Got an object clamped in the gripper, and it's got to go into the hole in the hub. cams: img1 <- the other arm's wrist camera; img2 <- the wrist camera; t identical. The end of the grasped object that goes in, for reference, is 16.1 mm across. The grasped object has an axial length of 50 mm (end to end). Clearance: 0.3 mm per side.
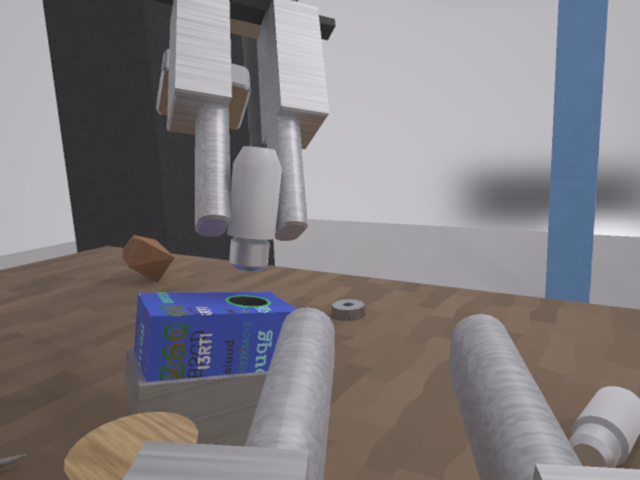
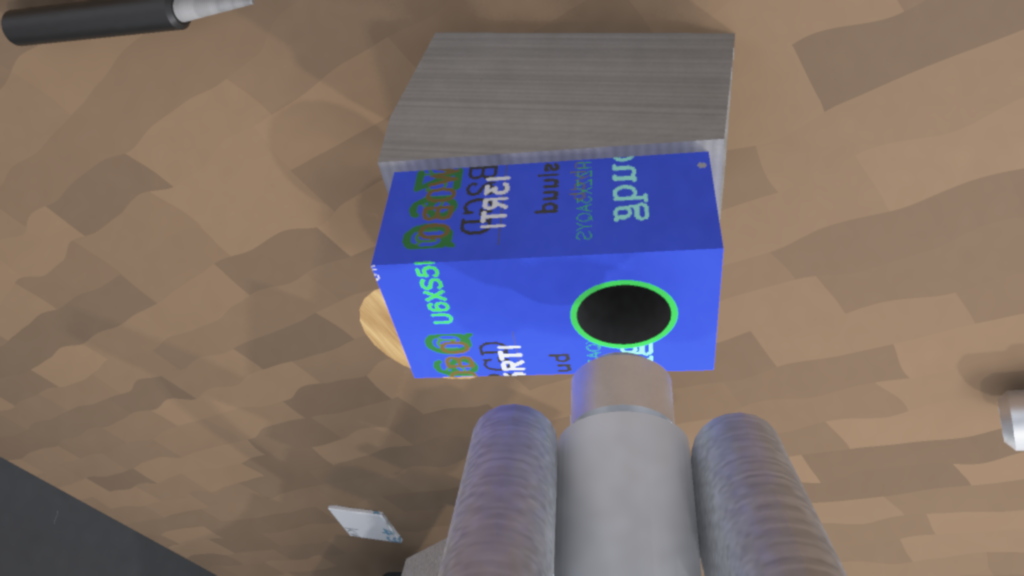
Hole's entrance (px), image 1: [248, 301]
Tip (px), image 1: [247, 268]
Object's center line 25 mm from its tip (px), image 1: [253, 209]
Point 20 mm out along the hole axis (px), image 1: [252, 254]
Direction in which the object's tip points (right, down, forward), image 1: [-0.11, 0.99, 0.11]
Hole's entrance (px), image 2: [623, 315]
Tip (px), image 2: [620, 372]
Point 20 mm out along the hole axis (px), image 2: [627, 411]
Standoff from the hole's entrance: 13.7 mm
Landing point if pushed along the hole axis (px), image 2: [618, 308]
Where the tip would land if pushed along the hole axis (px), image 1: [244, 300]
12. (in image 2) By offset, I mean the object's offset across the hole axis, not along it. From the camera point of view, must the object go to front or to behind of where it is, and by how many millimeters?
To behind, 2.0 mm
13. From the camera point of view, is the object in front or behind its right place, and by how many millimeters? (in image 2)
In front, 2.0 mm
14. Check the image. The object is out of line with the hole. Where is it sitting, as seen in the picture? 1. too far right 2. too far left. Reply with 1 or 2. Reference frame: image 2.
2
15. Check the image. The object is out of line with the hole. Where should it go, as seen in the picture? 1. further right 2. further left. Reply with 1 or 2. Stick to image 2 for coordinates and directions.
1
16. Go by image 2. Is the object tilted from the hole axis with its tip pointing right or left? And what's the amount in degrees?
0°
